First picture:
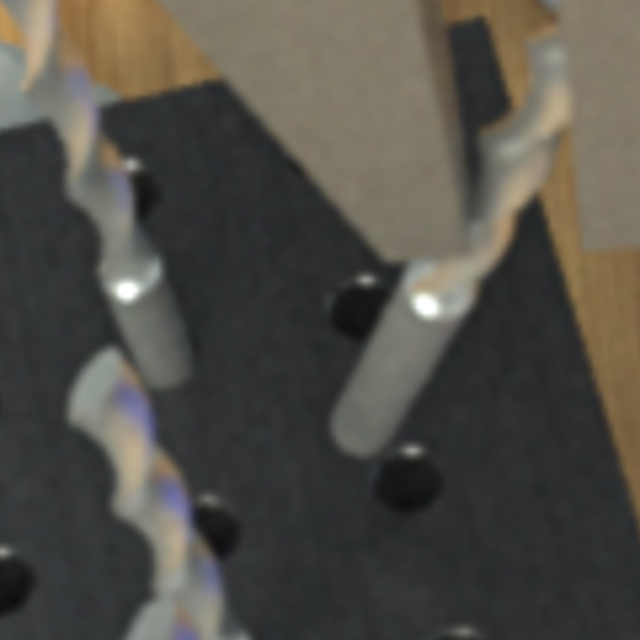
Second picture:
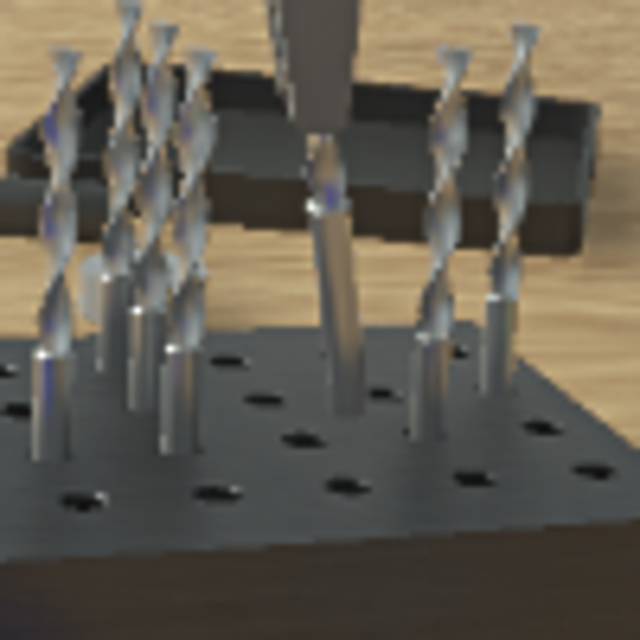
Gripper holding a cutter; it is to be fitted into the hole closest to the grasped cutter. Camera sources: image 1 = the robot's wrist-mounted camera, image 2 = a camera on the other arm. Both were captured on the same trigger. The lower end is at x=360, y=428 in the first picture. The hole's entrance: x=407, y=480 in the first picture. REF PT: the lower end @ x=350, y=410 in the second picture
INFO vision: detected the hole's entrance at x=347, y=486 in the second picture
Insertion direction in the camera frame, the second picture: [-0.05, 0.96, 0.27]
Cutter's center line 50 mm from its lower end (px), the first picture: x=548, y=90

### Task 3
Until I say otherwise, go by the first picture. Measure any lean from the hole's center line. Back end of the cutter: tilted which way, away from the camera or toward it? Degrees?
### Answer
Toward the camera, 14.3°

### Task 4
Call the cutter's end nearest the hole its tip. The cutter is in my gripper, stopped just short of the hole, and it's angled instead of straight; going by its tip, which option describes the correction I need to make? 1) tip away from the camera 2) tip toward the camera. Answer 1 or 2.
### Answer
2
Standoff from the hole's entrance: 8 mm
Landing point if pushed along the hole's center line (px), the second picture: x=345, y=478

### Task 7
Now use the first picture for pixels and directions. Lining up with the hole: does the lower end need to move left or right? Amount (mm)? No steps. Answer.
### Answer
Right, 2 mm

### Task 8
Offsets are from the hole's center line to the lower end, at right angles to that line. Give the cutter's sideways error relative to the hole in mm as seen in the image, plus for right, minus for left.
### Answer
-2 mm
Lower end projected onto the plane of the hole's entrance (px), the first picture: x=375, y=482

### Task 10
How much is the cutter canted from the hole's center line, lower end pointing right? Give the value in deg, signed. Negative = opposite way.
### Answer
-14.7

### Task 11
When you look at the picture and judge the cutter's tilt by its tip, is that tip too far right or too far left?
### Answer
The tip is too far left.
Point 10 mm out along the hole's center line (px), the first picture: x=390, y=407
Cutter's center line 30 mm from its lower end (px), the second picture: x=324, y=165
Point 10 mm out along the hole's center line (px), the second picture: x=354, y=395

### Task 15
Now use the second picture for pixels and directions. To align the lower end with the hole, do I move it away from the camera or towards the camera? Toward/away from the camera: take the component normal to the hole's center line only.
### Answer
Towards

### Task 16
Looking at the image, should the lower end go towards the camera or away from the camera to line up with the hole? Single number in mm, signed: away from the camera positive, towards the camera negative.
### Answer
-2
